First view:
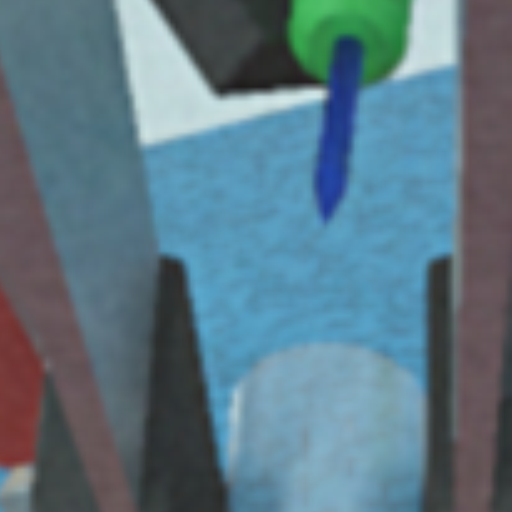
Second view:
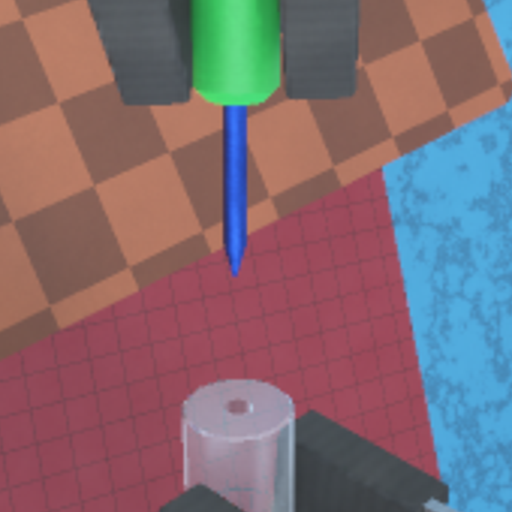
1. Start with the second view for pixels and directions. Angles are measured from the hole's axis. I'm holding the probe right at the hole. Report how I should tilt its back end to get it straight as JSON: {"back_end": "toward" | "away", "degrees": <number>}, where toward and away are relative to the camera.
{"back_end": "toward", "degrees": 3}

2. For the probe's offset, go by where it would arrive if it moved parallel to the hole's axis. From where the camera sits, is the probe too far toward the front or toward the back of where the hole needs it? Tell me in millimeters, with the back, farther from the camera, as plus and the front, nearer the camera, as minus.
-1.6 mm

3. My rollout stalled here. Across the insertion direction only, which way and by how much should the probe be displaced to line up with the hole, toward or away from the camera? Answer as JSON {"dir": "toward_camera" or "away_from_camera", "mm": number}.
{"dir": "away_from_camera", "mm": 1.6}

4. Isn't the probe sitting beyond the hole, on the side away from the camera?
No
